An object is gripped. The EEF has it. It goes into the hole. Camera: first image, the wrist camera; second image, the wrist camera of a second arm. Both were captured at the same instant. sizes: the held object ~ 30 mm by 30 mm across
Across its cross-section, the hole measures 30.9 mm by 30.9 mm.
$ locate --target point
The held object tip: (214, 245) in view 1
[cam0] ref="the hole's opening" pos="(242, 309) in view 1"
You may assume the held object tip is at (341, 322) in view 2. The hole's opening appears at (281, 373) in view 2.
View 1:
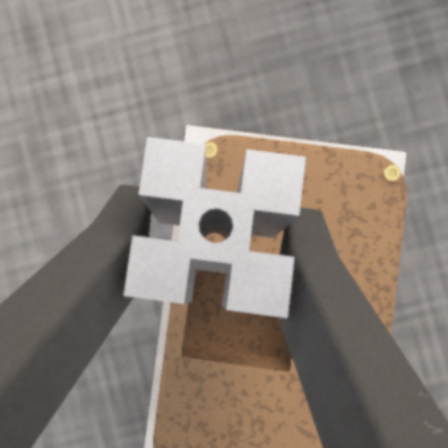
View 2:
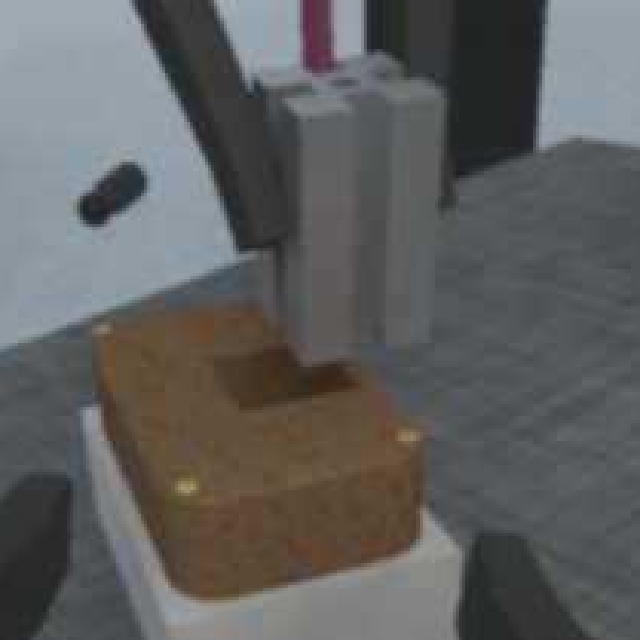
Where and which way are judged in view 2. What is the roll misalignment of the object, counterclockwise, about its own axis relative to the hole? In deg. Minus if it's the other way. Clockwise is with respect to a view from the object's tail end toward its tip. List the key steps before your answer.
Across its tip, its midline runs from (281, 335) to (400, 310)
Matched to the hole, that would run from (281, 335) to (400, 310)
So it's rolled about 0°
=> 0
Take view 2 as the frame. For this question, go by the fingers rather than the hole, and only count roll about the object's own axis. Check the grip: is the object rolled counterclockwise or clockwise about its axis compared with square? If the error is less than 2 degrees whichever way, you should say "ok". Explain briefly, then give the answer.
Across its tip, its midline runs from (281, 335) to (400, 310)
Square in the fingers, that would run from (281, 335) to (400, 310)
So it's rolled about 0°
=> ok
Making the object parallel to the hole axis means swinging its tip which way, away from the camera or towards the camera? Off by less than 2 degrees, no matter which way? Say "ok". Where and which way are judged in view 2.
towards
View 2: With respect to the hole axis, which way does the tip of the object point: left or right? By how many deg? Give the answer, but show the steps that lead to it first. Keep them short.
Tip at (341, 322)
50 mm back along its center line: (344, 108)
If it were straight, that would be at (336, 101)
The difference has a component of 6.1 px right
At about 4.87 px/mm, that's 6.1 / 4.87 = 1.3 mm
Its tail end leans asin(1.3 / 50) = 1° that way, so its tip points left
=> left, 1 degree
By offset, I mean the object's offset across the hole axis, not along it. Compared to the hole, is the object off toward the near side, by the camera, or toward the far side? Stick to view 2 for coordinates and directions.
Toward the near side, 13.3 mm.
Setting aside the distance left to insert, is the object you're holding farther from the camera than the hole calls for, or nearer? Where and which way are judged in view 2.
Nearer
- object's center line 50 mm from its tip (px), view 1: (215, 228)
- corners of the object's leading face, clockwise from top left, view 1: (165, 181), (279, 196), (265, 311), (148, 296)
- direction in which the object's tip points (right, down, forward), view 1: [0.02, 0.16, 0.99]
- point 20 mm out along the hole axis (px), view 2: (277, 300)
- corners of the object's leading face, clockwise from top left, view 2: (260, 305), (374, 282), (428, 340), (304, 367)
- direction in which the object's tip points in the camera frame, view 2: [0.05, 0.78, 0.62]
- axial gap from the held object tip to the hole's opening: 19.2 mm
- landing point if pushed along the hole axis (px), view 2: (343, 395)
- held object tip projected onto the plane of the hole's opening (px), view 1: (215, 243)
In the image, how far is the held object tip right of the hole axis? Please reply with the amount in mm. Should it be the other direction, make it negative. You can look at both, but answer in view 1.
-7.4
